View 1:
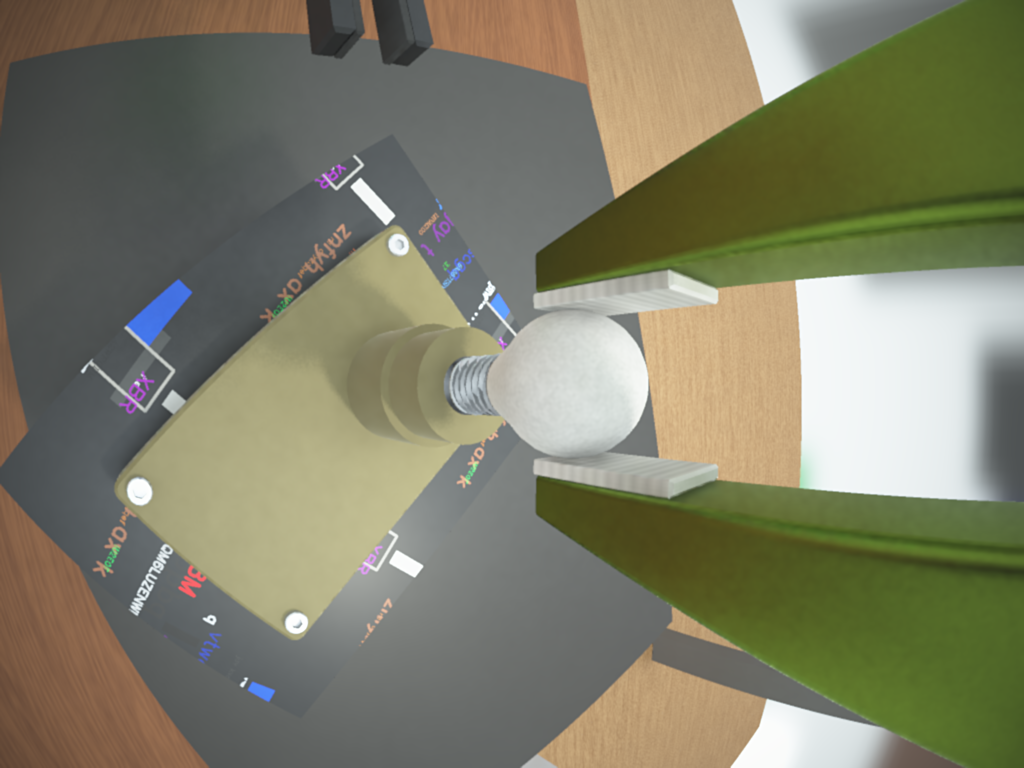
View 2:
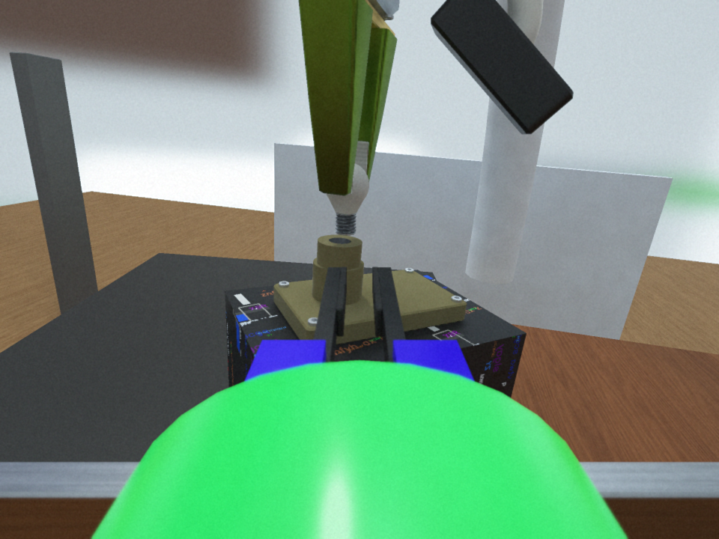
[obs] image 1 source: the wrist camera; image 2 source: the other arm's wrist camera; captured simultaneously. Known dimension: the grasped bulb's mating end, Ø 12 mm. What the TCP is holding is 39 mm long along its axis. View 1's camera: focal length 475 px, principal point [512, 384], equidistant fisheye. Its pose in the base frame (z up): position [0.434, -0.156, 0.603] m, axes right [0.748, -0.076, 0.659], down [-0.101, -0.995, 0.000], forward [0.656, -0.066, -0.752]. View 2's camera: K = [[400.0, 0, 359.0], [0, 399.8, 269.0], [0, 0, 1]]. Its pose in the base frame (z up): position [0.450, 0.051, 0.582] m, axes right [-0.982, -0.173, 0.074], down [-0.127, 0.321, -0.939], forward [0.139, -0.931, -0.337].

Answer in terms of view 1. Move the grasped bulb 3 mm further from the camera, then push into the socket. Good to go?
No. Tilt the grasped bulb's tail end 2.1 deg nearer to the camera, pivoting on its leading end. Then make that move, and slide it straight in.
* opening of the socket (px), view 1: [468, 385]
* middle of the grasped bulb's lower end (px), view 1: [471, 385]
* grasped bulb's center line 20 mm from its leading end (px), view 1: [543, 384]
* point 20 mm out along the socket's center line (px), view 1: [533, 386]
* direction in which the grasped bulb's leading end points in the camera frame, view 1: [-0.69, 0.01, 0.73]
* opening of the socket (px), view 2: [340, 240]
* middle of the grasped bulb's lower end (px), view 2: [345, 232]
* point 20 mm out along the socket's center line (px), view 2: [342, 205]
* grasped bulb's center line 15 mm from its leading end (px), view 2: [346, 206]
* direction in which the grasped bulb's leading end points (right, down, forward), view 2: [-0.04, 0.94, 0.34]
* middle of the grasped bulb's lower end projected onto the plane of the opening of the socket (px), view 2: [345, 241]
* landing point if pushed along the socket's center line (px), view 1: [457, 385]
